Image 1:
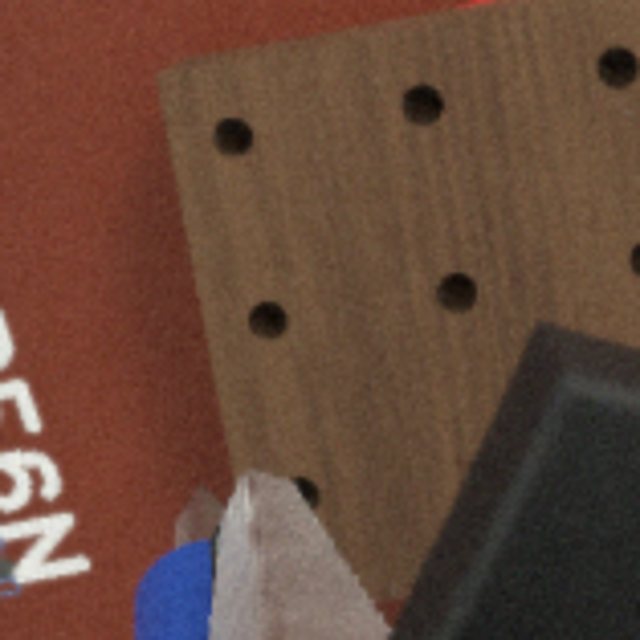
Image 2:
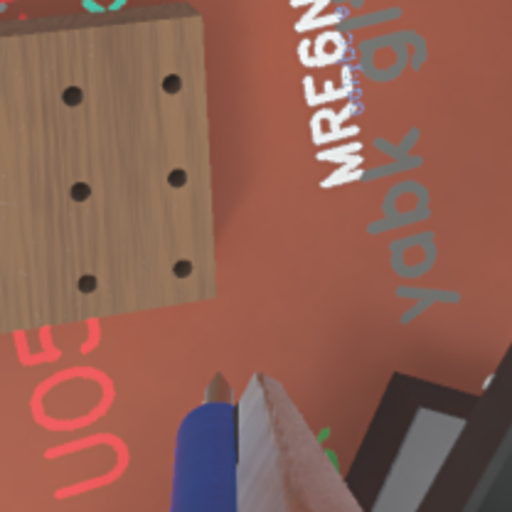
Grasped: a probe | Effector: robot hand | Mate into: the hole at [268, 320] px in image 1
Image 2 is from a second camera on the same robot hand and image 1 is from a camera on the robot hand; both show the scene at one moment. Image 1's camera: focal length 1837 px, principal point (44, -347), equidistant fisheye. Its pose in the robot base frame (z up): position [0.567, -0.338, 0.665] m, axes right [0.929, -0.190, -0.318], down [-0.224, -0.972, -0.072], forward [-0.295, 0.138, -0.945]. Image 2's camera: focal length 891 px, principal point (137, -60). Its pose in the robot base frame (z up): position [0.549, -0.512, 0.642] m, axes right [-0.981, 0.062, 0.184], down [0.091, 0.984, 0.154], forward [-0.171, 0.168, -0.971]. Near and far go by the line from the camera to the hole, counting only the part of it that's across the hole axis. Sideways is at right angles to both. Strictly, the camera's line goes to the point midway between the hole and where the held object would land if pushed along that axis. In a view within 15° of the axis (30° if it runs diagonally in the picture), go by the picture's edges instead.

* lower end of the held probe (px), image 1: (201, 489)
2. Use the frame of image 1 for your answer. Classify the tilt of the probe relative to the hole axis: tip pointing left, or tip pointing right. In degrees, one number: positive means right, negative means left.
-17
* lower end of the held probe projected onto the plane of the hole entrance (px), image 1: (335, 289)
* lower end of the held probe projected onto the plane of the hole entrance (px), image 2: (141, 194)
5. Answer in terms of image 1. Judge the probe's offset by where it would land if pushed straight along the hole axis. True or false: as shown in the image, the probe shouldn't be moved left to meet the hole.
False
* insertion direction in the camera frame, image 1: [0.32, 0.07, 0.95]
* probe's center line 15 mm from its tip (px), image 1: (209, 559)
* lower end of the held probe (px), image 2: (219, 373)
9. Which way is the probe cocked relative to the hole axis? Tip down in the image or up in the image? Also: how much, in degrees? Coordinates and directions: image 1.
6 degrees up
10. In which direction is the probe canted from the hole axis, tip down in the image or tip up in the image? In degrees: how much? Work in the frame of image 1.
6 degrees up
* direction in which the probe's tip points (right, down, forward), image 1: [0.03, -0.02, 1.00]
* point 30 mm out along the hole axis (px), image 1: (220, 383)
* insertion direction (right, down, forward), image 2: [-0.18, -0.15, 0.97]
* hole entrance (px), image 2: (177, 178)
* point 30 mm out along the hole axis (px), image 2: (204, 227)
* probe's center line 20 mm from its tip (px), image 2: (219, 431)
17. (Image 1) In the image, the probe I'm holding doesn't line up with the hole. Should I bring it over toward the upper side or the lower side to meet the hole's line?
lower
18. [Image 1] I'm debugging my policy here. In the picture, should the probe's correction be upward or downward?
Downward
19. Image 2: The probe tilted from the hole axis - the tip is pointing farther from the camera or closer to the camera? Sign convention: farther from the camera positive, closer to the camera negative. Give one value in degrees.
14
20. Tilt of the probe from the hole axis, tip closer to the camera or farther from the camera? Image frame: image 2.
farther
